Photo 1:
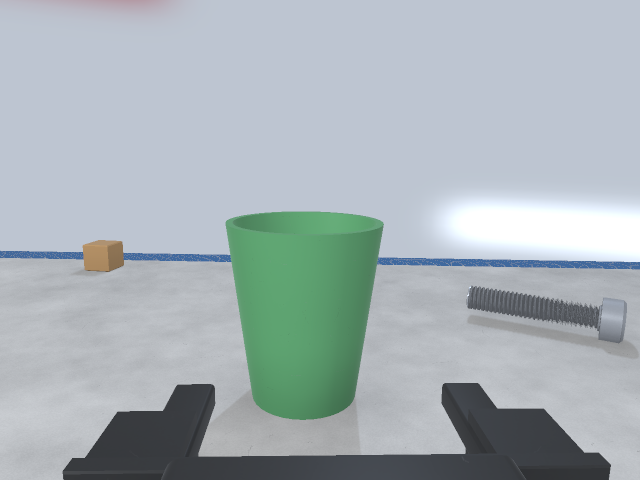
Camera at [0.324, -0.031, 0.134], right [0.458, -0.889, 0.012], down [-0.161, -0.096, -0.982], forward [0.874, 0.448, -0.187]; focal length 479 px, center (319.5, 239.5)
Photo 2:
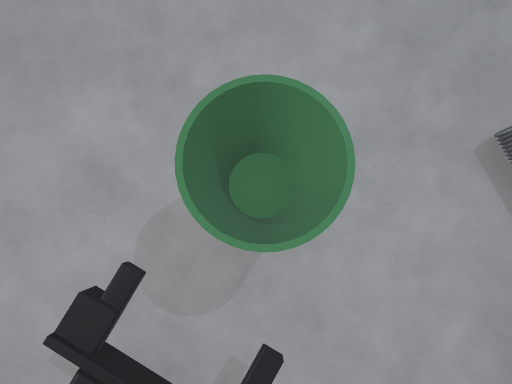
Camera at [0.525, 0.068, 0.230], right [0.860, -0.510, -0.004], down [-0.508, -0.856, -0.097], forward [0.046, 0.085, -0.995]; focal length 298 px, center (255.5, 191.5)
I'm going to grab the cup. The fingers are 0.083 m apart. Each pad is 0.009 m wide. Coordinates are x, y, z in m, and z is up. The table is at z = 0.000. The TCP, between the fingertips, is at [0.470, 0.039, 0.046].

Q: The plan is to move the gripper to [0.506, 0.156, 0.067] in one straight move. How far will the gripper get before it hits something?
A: About 0.072 m

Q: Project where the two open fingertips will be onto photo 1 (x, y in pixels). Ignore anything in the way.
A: [82, 273] and [239, 274]

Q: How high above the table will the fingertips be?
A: 0.067 m

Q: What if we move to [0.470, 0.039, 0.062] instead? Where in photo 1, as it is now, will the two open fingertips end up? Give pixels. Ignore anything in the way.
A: [213, 351] and [444, 351]

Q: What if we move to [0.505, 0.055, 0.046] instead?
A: [238, 351] and [425, 351]

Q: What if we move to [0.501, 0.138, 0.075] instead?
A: [97, 265] and [263, 266]

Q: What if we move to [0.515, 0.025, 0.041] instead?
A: [307, 366] and [495, 366]
